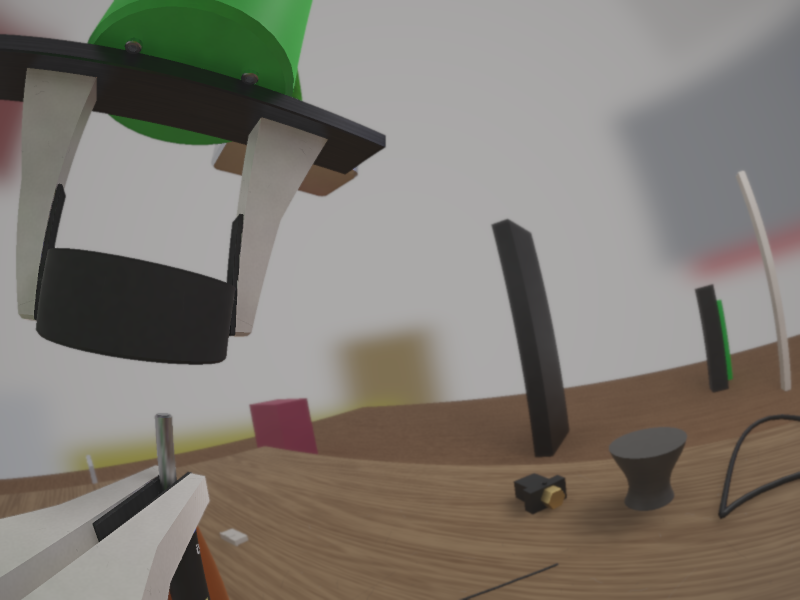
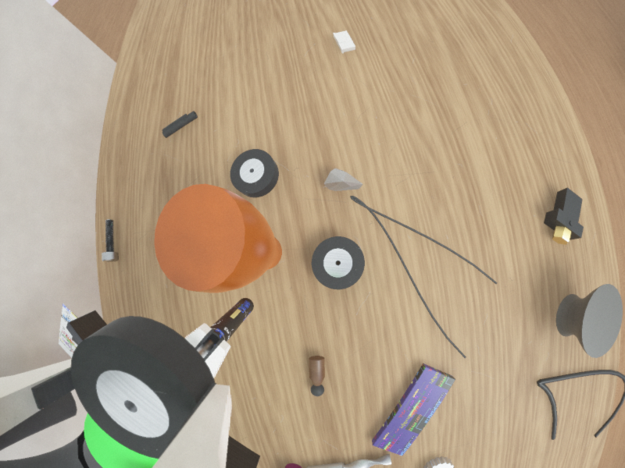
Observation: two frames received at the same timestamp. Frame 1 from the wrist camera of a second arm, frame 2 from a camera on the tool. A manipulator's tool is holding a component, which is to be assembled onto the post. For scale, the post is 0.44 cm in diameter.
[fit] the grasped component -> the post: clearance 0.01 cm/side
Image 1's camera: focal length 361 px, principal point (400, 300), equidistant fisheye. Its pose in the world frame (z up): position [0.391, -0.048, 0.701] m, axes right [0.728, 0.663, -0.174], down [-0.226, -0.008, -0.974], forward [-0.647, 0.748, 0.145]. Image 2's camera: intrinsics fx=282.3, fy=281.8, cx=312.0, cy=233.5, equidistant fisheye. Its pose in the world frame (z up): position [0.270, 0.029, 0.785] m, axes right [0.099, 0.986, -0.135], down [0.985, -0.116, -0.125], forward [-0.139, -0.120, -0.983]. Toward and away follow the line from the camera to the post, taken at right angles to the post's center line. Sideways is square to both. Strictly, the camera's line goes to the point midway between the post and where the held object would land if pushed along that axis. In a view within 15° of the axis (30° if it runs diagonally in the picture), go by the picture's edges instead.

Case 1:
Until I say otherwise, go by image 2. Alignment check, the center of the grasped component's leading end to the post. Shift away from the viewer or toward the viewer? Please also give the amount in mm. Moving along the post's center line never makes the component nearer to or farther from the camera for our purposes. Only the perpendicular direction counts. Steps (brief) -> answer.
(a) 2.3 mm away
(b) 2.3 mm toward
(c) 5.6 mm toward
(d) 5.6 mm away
Image 2: leading end at (152, 378), post at (190, 364)
Image 1: leading end at (130, 346), post at (163, 414)
Let g be the gap along the axis, d the offset away from image 2's camera, and s the offset downward in image 2
s ≈ -5.7 mm
In image 2 it looks 13.4 mm out along the axis: 0.59 g + 0.81 d + 0.03 s = 13.4
In image 1 it looks 14.9 mm out along the axis: 0.98 g - 0.13 d - 0.12 s = 14.9
Solving: g = 15.3 mm, d = 5.6 mm
=> c

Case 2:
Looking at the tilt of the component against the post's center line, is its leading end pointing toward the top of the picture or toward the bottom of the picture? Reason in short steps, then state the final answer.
Leading end at (152, 378)
10 mm back along its center line: (140, 394)
If it were straight, that would be at (138, 391)
The difference has a component of 3.3 px toward the bottom of the picture
At about 3.22 px/mm, that's 3.3 / 3.22 = 1.0 mm
Its tail end leans asin(1.0 / 10) = 6° that way, so its leading end points toward the top of the picture
=> up

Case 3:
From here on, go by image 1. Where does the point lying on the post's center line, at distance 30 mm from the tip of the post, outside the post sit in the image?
(167, 286)

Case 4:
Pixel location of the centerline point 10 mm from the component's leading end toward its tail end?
(136, 302)

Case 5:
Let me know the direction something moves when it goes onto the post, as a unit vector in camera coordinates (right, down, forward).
[-0.01, 0.99, -0.15]

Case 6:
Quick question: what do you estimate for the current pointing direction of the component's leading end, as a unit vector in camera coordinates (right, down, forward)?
[-0.11, 0.99, -0.12]

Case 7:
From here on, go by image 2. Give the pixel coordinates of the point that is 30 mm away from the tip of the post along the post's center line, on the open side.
(152, 404)

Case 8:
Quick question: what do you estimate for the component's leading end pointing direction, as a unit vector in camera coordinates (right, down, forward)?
[-0.06, -0.08, 0.99]

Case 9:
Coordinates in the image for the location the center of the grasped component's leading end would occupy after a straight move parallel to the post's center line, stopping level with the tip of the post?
(171, 361)

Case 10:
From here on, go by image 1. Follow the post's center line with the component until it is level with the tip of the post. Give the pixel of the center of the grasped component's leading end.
(130, 413)

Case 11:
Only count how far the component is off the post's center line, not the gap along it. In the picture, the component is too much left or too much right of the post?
Too much left

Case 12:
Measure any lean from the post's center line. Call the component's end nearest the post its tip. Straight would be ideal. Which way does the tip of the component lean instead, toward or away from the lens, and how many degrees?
Away from the lens, 5°
